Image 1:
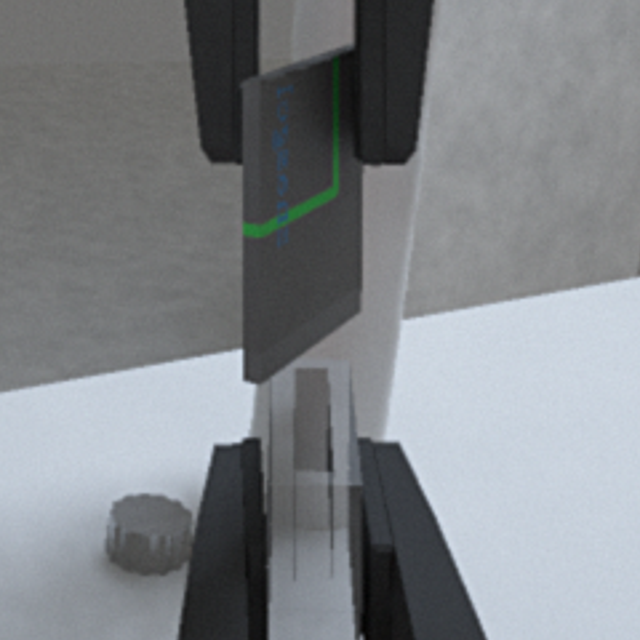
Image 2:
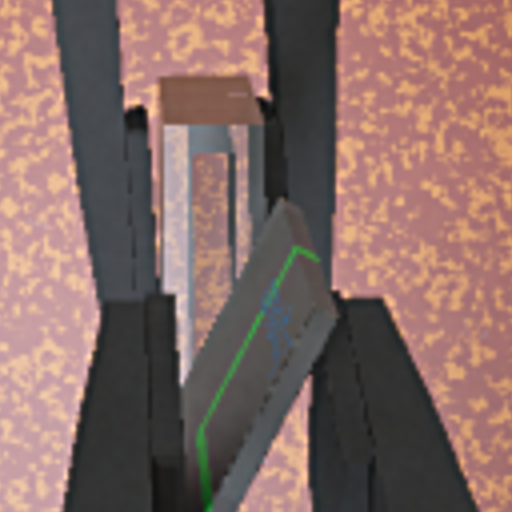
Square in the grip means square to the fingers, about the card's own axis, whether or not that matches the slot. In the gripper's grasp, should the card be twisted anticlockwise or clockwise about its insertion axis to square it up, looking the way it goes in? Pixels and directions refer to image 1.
Anticlockwise
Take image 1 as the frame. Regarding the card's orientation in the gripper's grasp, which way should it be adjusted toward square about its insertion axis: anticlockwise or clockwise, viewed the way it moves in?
Anticlockwise
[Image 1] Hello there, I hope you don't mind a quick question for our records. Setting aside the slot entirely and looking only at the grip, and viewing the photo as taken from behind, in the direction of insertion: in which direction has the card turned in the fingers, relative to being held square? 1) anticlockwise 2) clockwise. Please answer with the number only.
2
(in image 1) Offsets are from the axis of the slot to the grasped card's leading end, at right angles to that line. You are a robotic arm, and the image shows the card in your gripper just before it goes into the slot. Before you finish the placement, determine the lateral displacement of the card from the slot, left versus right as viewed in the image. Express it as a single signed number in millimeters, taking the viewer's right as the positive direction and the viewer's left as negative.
-0.7 mm
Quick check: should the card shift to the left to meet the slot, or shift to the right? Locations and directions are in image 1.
It should shift to the right.
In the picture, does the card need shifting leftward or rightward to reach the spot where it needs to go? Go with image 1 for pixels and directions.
It needs shifting rightward.
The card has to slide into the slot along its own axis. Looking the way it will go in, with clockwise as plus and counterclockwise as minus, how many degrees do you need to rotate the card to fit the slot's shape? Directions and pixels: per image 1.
-28°
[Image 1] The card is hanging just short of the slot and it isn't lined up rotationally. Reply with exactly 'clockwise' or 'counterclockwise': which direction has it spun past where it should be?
clockwise
